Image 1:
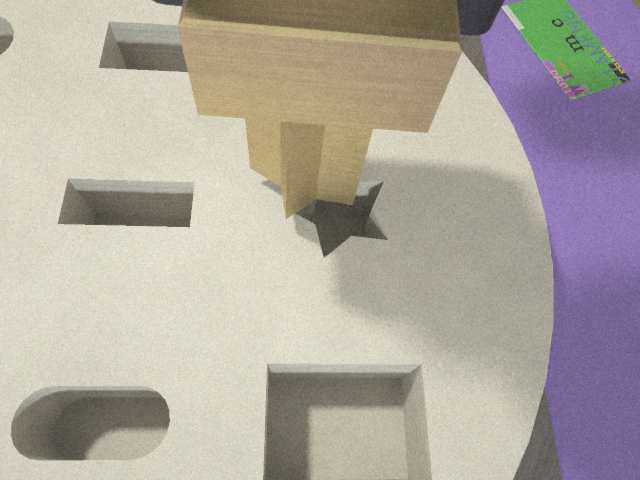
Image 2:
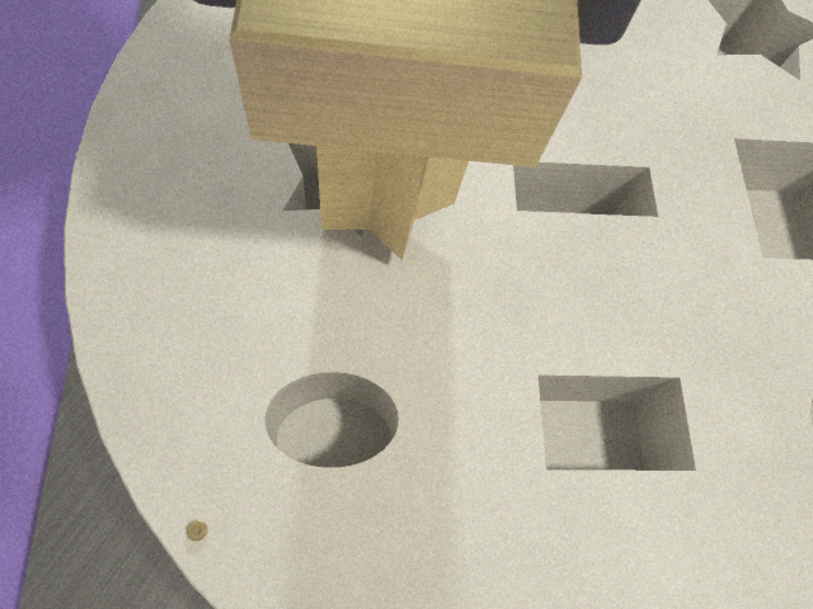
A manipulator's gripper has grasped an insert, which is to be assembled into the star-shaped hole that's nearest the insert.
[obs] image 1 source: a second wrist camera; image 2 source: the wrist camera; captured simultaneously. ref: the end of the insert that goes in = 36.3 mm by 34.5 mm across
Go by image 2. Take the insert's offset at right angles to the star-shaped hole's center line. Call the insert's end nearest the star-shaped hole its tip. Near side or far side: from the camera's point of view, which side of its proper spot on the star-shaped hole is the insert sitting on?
Near side
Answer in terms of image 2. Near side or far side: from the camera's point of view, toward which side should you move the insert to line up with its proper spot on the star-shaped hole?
Far side
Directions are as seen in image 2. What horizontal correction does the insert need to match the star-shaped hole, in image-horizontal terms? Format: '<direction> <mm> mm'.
left 11.8 mm
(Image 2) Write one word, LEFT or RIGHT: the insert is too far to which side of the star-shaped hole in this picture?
RIGHT
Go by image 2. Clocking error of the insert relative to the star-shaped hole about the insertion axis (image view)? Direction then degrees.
CW 3 deg
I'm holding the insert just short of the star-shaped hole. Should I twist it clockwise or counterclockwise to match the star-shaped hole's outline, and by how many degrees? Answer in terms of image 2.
Counterclockwise, 3 degrees.
